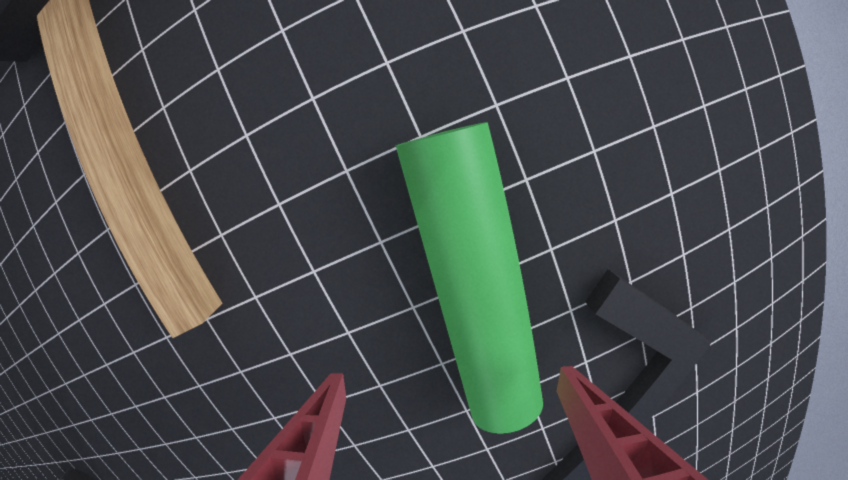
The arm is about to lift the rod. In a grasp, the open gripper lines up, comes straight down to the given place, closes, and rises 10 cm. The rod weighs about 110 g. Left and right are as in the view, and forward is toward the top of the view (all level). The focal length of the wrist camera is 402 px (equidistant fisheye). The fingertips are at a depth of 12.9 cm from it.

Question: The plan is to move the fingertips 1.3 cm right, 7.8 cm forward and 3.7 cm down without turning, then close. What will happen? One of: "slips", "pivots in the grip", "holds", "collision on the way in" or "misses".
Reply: holds

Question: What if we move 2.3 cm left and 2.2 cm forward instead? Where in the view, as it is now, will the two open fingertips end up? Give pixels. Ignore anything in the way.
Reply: [269, 328] and [498, 328]

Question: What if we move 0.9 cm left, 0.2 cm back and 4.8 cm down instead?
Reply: [342, 325] and [507, 323]

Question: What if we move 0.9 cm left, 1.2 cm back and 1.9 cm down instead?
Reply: [333, 381] and [519, 378]
